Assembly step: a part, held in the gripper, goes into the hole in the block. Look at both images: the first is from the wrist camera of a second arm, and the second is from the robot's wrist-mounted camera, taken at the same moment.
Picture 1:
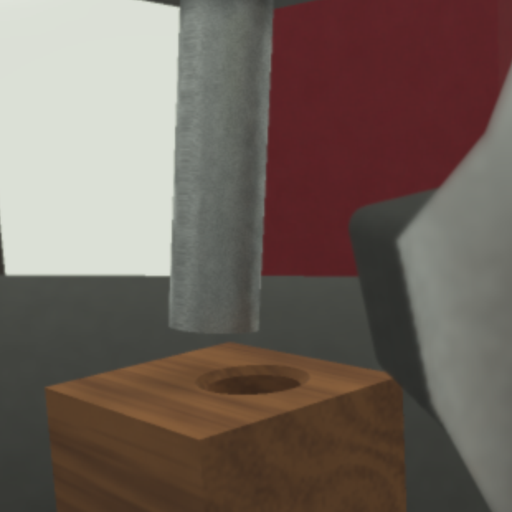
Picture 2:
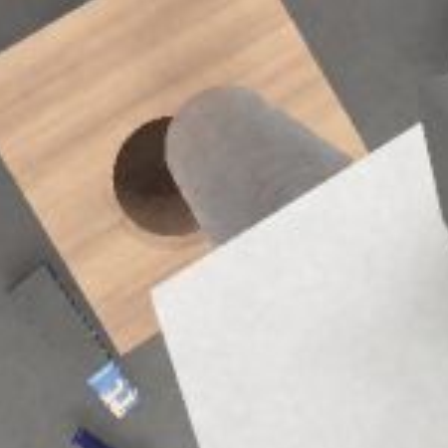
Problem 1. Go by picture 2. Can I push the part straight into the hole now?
No. Tilt the part's tail end 3° left and 7° up in the image, pivoting on its tip. Shift the part 7.1 mm left and 6.3 mm down in the image. Then guide it straight in.
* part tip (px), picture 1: [213, 327]
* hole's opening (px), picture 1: [252, 378]
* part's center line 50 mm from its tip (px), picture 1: [223, 88]
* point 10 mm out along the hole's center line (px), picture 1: [249, 331]
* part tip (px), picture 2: [226, 146]
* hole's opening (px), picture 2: [173, 177]
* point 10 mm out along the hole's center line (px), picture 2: [180, 187]
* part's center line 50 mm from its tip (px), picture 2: [331, 259]
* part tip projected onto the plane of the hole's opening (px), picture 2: [216, 139]
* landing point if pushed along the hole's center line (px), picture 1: [216, 373]
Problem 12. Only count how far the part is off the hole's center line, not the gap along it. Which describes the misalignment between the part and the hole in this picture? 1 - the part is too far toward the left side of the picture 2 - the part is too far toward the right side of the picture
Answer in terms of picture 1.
1
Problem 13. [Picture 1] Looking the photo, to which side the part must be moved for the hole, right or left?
Right
